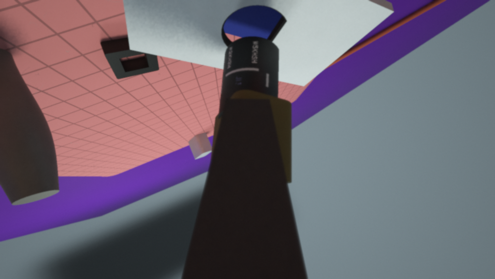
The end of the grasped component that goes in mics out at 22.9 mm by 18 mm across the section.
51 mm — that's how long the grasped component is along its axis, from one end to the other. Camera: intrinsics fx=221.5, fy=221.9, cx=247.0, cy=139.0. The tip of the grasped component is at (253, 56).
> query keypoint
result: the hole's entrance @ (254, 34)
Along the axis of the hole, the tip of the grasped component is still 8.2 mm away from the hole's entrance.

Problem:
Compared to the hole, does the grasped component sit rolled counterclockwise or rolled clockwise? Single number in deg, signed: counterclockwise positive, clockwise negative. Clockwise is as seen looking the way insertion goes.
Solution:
-1
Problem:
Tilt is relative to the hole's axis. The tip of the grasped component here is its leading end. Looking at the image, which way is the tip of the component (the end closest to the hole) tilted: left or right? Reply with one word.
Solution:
right
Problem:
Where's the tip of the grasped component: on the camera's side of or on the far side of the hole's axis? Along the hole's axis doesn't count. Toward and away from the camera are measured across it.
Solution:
far side
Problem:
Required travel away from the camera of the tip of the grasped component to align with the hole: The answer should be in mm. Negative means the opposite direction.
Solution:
-2.6
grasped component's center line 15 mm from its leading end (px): (251, 89)
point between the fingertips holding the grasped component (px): (247, 131)
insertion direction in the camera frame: [-0.03, -0.95, 0.30]
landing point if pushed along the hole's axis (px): (252, 39)
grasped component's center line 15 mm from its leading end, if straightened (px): (254, 89)
